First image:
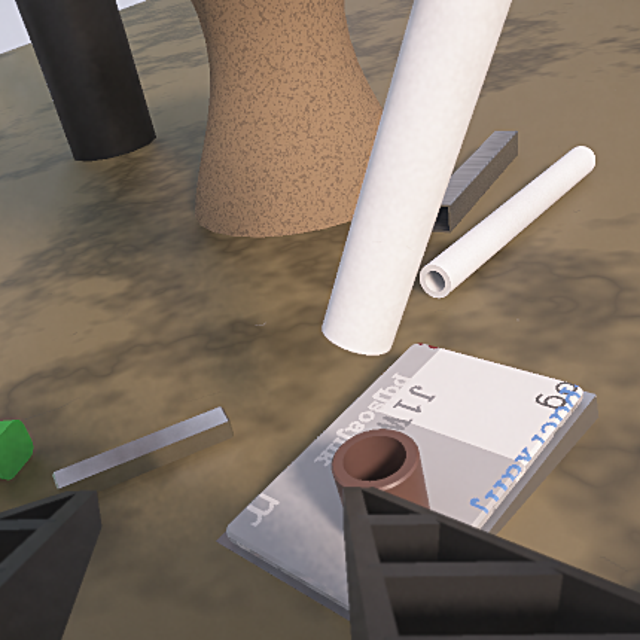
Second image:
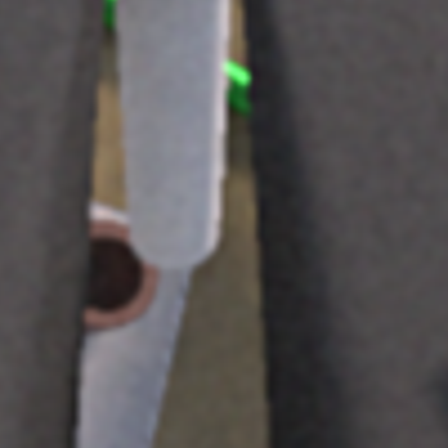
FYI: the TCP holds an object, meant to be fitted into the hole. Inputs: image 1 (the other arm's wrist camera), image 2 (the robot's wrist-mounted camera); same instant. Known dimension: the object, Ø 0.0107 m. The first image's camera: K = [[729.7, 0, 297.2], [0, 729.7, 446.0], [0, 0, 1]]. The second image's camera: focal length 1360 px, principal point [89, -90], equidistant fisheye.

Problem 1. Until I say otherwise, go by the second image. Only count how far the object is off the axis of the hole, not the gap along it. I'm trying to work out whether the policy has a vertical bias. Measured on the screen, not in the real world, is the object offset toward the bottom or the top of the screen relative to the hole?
Top
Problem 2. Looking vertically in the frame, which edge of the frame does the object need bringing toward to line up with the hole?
The bottom edge
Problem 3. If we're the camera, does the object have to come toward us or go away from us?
toward us
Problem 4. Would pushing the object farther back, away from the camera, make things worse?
Yes
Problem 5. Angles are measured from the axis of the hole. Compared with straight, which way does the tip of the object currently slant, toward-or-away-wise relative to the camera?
Away from the camera
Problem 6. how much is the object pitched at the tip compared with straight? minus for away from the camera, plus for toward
-10°
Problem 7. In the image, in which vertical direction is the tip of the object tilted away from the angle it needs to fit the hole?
Down
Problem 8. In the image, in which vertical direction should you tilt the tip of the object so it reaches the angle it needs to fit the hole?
Up
